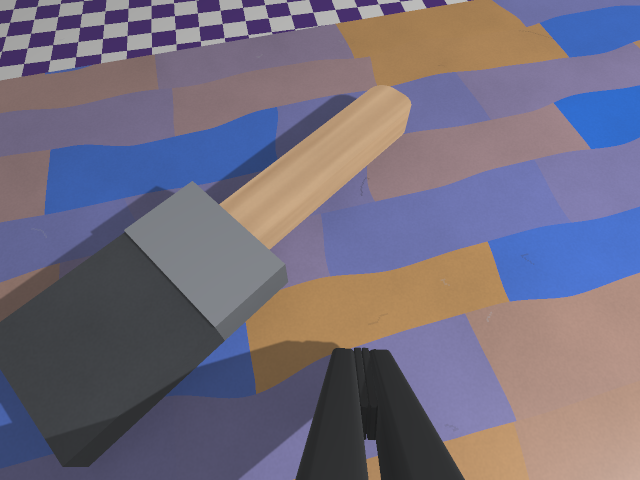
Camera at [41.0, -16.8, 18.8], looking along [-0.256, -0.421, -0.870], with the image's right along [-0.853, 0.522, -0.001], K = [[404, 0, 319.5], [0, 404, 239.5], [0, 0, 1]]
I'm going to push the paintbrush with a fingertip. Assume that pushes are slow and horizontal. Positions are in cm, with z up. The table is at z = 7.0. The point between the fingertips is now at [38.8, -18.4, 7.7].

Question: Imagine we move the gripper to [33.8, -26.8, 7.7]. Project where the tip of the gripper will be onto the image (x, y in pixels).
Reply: [343, 106]

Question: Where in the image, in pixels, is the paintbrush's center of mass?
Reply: [222, 245]

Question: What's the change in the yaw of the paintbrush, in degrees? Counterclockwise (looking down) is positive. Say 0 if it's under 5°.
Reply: 16
